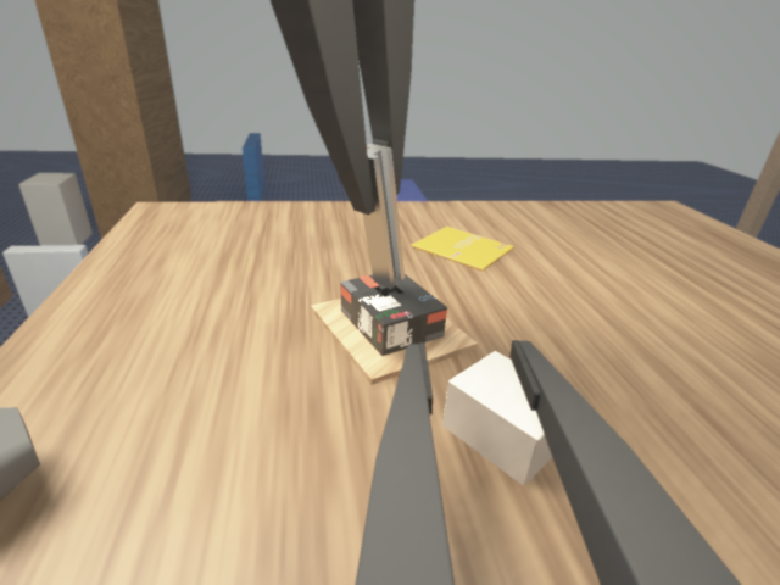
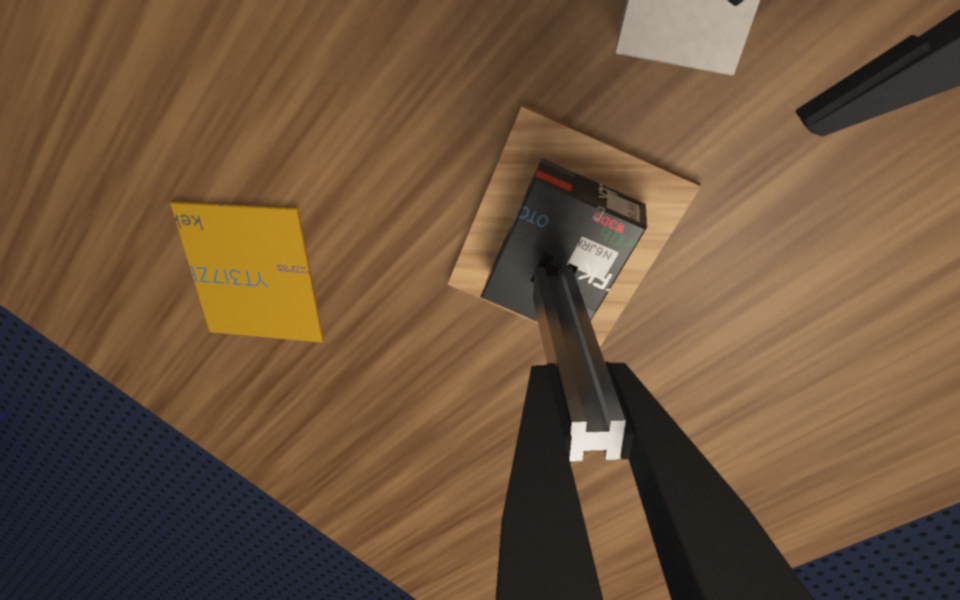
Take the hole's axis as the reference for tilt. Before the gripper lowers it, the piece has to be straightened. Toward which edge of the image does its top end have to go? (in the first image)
Right

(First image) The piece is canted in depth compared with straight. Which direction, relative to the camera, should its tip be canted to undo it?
Toward the camera

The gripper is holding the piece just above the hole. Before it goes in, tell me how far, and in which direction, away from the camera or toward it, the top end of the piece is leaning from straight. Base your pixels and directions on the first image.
11 degrees, toward the camera

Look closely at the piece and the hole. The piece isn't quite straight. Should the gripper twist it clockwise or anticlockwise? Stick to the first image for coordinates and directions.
clockwise
